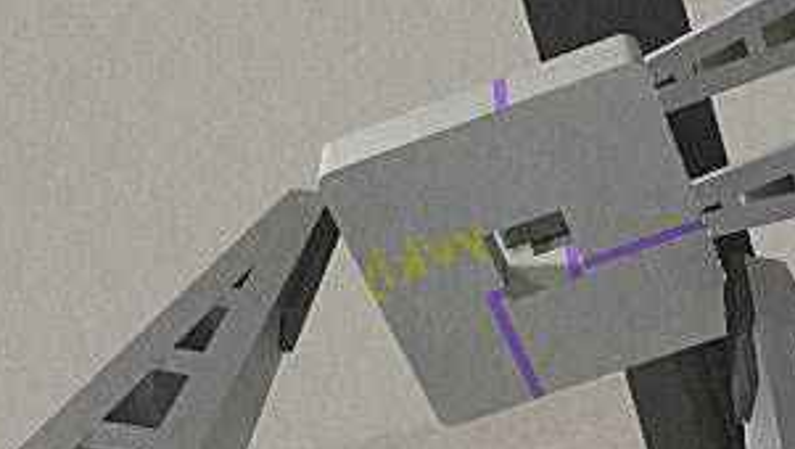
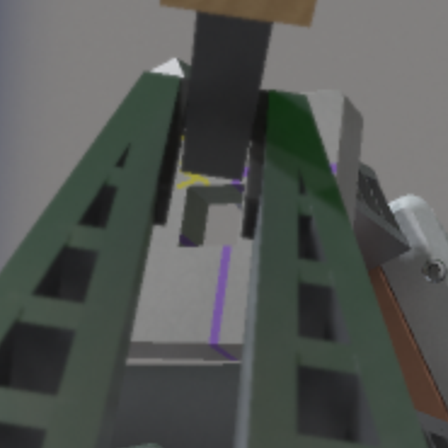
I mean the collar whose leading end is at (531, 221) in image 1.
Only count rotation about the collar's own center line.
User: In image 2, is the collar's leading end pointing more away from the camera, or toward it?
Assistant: toward
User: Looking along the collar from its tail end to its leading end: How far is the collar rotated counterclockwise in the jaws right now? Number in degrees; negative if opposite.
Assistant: 28
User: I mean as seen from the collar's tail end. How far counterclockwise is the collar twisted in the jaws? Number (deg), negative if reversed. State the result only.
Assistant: 28
